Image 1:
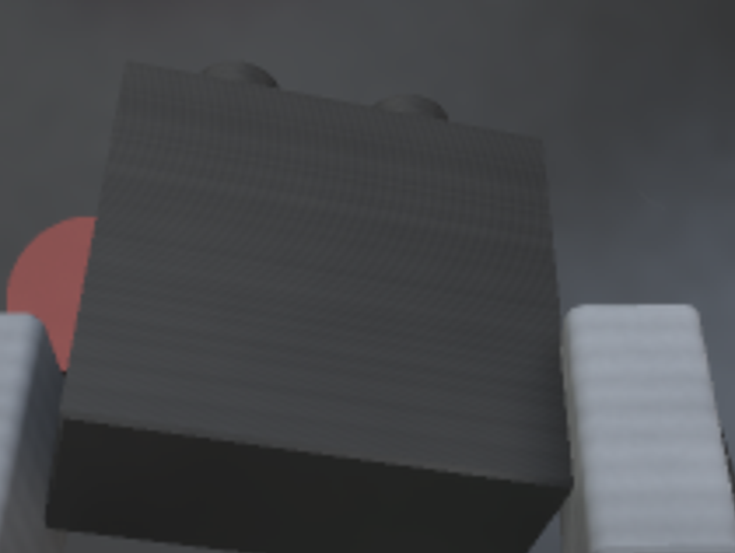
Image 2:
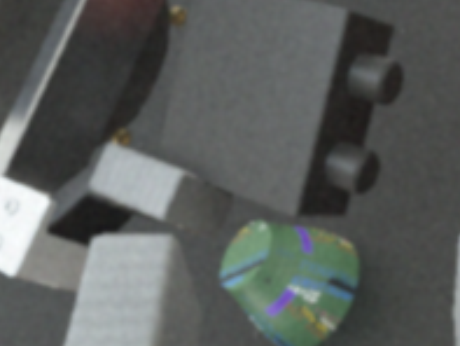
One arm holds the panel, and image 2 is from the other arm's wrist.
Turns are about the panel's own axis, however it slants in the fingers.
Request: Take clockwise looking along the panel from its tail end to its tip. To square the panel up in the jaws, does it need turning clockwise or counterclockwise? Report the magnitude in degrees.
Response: counterclockwise, 16 degrees

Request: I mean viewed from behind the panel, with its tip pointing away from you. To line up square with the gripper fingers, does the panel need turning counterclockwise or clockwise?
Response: counterclockwise

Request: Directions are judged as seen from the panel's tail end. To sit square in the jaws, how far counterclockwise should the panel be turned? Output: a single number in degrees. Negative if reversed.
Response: +16

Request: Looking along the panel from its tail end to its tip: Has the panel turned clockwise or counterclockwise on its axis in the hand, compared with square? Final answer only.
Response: clockwise

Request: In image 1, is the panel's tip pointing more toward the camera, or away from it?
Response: away
